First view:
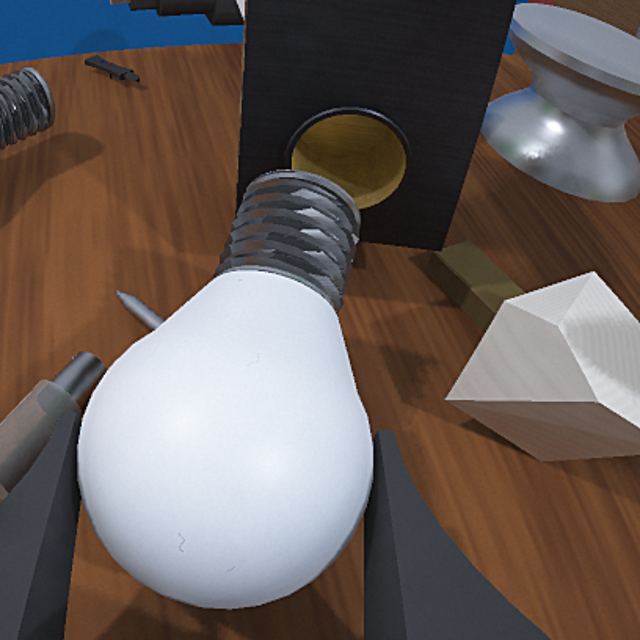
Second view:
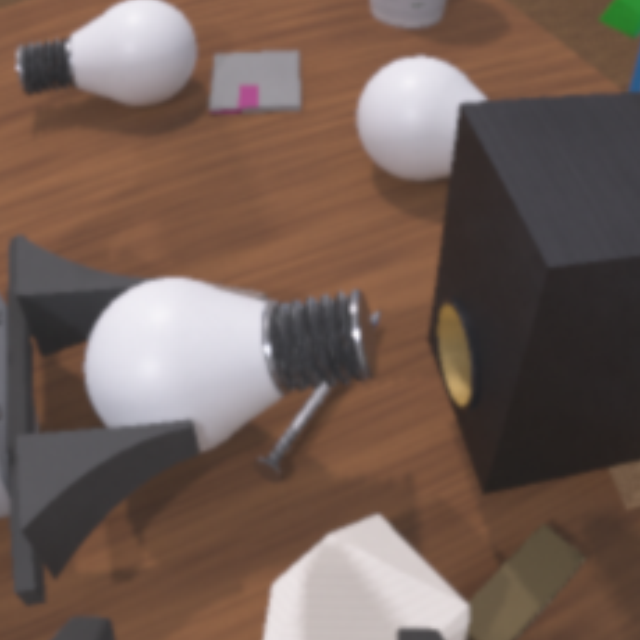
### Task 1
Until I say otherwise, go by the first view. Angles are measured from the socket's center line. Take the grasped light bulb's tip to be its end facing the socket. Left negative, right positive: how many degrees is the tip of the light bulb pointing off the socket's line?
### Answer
14°
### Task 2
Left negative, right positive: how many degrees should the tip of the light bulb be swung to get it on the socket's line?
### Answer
-14°
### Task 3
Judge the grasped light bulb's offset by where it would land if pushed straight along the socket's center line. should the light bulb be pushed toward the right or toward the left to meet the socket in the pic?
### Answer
toward the right
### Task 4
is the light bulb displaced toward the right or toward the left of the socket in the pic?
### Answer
toward the left
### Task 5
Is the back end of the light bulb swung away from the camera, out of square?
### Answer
Yes
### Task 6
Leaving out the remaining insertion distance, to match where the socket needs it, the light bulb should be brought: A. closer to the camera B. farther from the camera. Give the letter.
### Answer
B
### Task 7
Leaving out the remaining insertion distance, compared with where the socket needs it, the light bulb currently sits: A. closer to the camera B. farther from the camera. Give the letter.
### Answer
A
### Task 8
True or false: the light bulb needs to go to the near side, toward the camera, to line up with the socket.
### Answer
False
